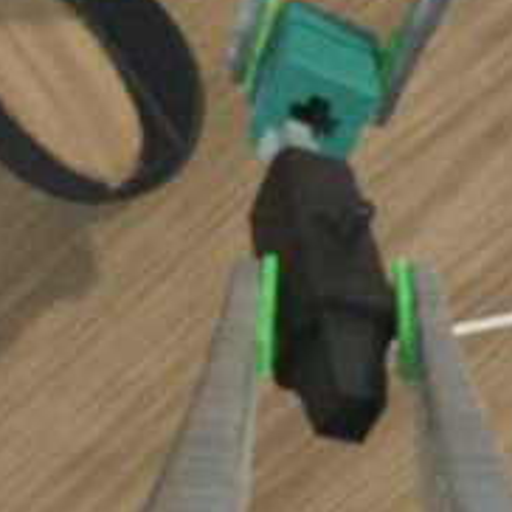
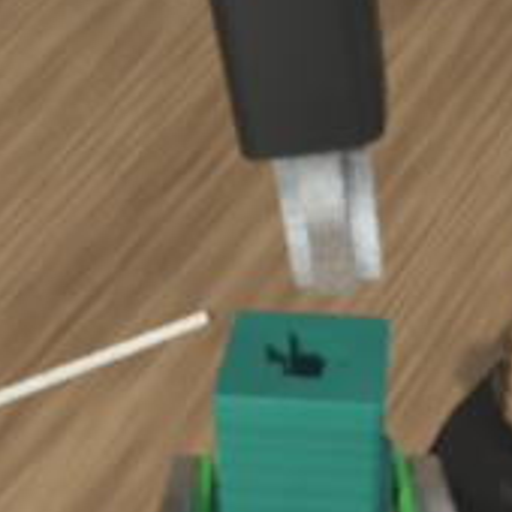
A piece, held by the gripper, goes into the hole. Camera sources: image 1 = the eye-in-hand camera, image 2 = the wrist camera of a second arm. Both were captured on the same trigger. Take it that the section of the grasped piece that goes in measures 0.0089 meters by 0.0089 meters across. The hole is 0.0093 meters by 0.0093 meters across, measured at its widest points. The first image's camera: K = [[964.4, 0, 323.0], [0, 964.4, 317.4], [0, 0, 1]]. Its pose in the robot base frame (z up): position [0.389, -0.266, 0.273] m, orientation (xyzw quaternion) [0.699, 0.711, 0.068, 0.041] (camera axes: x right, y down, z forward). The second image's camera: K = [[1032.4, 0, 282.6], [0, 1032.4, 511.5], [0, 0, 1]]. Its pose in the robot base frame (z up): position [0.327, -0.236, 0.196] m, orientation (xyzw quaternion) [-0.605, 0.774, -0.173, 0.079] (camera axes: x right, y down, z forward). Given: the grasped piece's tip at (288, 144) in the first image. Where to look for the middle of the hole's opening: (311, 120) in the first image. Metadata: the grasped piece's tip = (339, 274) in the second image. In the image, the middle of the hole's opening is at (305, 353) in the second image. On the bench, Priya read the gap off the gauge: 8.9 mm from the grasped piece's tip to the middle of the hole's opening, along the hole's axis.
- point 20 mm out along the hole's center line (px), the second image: (305, 179)
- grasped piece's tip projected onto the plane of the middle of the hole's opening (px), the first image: (290, 121)
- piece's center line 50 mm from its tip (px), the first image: (332, 334)
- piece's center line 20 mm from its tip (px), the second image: (310, 81)
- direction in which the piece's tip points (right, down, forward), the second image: [0.17, 0.75, 0.64]

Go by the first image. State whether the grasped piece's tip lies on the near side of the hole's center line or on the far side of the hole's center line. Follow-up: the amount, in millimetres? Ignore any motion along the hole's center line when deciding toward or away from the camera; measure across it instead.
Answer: far side, 0.5 mm

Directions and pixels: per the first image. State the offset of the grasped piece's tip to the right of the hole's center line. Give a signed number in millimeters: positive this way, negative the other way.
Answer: -3.9

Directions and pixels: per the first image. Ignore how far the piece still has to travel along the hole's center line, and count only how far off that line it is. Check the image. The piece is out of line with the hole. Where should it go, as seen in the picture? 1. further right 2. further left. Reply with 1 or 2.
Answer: 1

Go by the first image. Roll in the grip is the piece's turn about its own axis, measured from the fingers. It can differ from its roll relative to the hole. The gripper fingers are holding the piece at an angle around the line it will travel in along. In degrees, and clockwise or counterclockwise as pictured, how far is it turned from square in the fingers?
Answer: 22 degrees, clockwise
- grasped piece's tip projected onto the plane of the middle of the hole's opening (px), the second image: (337, 346)

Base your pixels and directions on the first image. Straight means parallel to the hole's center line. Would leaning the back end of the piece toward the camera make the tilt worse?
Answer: No

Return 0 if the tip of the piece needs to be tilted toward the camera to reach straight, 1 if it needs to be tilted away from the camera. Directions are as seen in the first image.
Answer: 1
